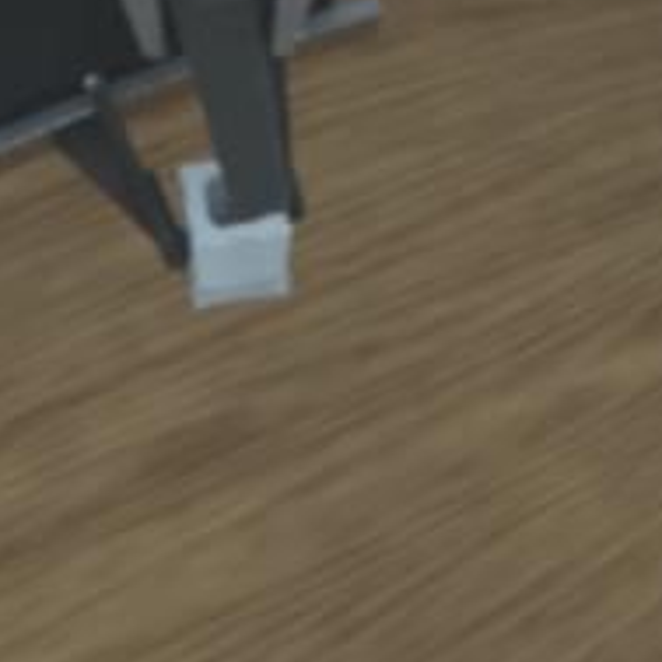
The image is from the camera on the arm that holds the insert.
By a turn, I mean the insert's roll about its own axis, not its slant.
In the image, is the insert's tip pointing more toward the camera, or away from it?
away
